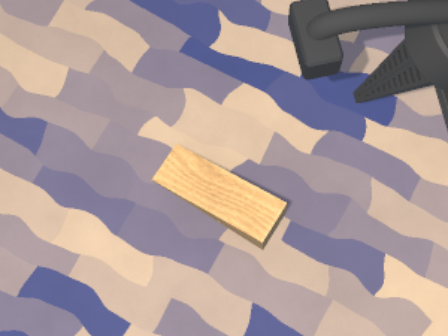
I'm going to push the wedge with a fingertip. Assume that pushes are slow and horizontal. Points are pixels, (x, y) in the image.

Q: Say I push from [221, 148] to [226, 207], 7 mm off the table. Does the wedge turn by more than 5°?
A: Yes.
